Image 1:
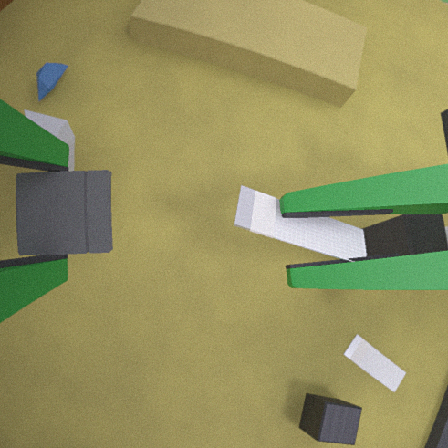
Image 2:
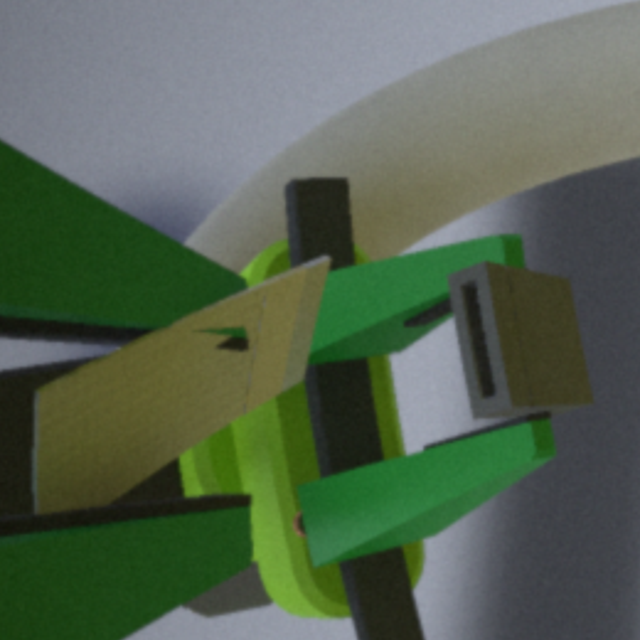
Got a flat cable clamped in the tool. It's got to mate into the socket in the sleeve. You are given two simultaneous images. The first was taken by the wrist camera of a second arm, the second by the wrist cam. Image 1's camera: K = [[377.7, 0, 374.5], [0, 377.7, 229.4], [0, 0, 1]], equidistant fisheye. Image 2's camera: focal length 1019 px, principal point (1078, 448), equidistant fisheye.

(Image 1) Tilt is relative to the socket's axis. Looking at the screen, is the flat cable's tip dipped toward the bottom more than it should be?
No
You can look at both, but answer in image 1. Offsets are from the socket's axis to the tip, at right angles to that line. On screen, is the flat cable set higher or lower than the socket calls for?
higher
